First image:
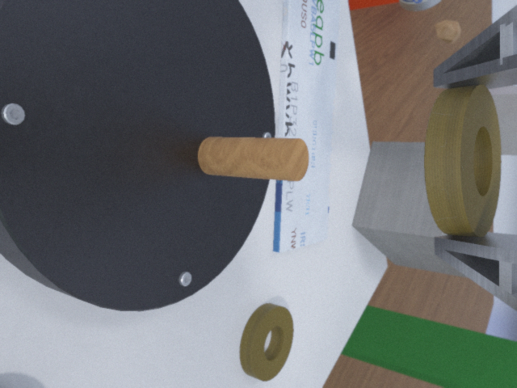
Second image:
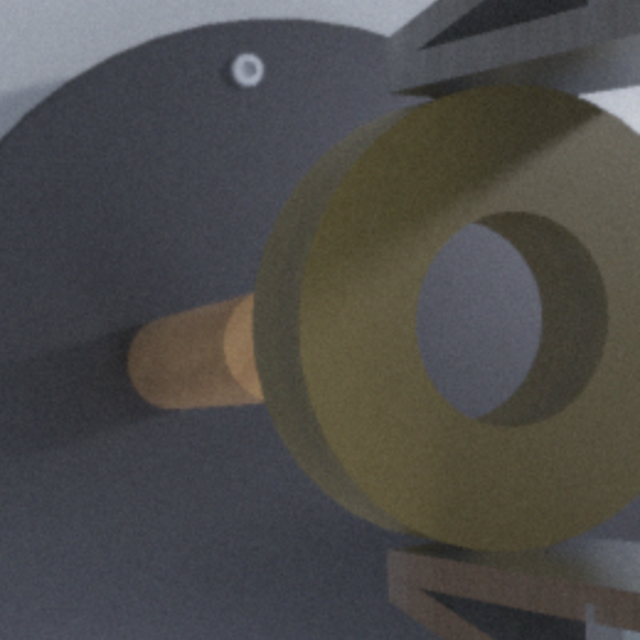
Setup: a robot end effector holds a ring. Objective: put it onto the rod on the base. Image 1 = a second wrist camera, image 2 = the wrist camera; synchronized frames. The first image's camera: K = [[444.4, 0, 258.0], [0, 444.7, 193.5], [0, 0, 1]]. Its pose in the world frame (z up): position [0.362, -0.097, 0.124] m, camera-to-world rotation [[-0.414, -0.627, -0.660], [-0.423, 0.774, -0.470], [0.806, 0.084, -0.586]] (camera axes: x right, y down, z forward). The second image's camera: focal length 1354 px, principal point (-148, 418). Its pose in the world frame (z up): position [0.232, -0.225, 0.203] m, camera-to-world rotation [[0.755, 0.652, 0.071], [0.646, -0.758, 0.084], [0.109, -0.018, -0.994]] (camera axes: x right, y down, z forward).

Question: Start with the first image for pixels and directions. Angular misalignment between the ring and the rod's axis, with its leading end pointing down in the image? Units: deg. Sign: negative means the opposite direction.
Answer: 4.1
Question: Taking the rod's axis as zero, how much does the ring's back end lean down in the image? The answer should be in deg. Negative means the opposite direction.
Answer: -4.1
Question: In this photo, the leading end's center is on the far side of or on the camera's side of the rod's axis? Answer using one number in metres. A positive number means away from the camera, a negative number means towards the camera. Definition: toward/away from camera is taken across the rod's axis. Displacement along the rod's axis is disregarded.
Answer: 0.0036
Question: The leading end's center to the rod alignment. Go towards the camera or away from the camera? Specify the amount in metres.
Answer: 0.0036 m towards
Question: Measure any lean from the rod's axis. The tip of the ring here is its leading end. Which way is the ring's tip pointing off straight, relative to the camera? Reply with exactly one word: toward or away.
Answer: away
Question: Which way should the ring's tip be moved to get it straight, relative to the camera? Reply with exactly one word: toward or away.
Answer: toward
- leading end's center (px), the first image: (450, 162)
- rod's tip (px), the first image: (298, 159)
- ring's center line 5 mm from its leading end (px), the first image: (471, 161)
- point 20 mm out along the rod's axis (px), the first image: (360, 162)
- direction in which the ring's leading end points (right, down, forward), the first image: [-0.76, -0.02, 0.65]
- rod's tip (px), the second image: (278, 344)
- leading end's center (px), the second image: (452, 321)
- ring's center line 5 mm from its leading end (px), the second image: (490, 320)
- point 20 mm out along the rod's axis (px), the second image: (362, 330)
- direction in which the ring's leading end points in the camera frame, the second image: [-0.19, -0.05, 0.98]
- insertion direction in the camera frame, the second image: [-0.11, 0.02, 0.99]
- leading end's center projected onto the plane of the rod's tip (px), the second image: (248, 354)
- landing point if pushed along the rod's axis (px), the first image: (304, 156)
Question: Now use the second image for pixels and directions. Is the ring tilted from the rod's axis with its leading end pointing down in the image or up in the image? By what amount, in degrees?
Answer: 4.7° up
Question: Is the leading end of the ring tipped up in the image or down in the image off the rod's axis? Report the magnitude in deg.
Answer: 4.7° up
